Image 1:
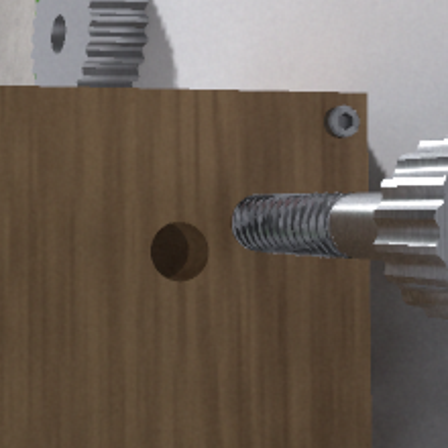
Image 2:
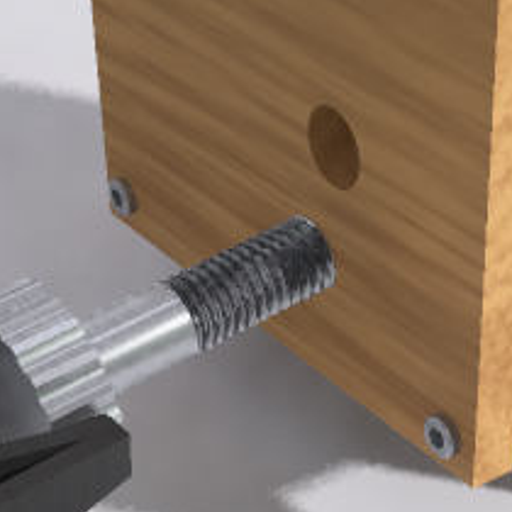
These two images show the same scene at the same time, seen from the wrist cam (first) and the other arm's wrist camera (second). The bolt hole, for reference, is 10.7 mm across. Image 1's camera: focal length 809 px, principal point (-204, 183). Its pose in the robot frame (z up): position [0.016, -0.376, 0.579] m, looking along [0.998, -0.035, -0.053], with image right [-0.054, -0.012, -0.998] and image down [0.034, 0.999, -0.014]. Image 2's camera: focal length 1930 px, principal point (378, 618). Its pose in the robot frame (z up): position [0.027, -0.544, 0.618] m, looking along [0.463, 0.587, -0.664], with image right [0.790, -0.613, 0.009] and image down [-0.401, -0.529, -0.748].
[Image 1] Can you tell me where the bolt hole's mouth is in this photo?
(179, 251)
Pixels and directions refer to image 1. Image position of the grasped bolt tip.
(255, 223)
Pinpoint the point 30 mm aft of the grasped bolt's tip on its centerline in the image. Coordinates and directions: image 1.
(413, 227)
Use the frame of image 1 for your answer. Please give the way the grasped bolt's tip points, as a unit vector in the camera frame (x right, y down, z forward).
[-0.15, 0.03, 0.99]
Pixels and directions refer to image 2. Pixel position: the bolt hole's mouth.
(333, 147)
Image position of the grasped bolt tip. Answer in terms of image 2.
(315, 250)
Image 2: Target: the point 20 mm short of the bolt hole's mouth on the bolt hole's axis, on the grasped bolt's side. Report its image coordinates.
(199, 196)
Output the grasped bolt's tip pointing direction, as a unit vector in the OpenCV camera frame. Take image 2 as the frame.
[0.79, -0.47, 0.39]
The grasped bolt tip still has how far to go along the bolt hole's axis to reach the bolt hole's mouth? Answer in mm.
6.9 mm
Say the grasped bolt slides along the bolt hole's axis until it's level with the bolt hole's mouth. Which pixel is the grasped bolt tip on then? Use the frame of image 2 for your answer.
(359, 233)
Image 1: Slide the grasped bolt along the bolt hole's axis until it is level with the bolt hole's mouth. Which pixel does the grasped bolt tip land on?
(231, 222)
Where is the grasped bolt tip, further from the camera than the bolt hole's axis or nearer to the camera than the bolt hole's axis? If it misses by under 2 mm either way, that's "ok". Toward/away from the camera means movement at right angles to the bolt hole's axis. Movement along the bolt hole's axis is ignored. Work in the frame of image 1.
further
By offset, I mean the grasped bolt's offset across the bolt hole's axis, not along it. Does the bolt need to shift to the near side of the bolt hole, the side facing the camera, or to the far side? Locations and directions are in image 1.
near
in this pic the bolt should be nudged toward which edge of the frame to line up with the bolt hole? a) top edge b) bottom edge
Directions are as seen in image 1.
b
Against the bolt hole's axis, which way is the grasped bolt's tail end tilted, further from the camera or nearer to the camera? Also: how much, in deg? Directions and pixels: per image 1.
further, 6°
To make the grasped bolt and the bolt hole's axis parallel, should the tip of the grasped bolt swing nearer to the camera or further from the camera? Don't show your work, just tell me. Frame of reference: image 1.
further
